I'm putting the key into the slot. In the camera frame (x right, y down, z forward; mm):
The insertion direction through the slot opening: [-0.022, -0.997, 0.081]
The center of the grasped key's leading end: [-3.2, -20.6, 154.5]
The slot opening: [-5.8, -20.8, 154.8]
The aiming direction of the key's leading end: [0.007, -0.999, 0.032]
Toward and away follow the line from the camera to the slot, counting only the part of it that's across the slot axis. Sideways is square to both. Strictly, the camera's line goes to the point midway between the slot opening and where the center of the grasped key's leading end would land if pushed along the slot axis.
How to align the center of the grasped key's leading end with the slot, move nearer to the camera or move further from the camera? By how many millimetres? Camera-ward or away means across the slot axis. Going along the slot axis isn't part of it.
0 mm
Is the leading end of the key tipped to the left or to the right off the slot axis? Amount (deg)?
2 degrees right
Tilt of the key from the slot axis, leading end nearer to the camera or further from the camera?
Nearer
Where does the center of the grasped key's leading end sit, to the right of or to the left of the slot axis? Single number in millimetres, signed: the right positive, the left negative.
+3
